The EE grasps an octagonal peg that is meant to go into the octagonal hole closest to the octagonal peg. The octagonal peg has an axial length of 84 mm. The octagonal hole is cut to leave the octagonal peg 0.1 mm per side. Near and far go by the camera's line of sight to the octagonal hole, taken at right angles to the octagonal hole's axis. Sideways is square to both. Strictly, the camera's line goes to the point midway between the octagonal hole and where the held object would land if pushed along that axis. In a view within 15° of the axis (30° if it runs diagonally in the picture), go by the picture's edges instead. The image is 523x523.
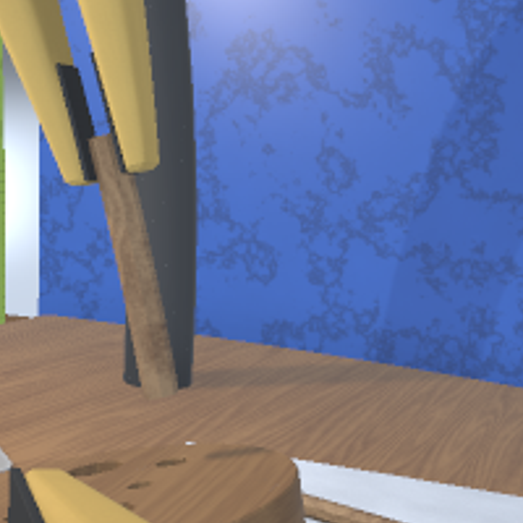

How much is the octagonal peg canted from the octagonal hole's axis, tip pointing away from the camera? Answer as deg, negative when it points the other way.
0

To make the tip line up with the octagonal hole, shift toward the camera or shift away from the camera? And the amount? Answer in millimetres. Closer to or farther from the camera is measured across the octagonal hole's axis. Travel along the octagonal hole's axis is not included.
Unclear from this view: somewhere between 8.0 mm toward and 10.0 mm away. A closer look or another angle would help.
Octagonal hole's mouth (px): (172, 461)
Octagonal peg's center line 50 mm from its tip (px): (130, 240)
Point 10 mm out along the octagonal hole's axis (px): (167, 431)
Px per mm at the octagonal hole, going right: 3.0
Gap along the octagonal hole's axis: 21.8 mm
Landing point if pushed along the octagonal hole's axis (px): (172, 461)
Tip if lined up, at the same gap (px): (161, 395)
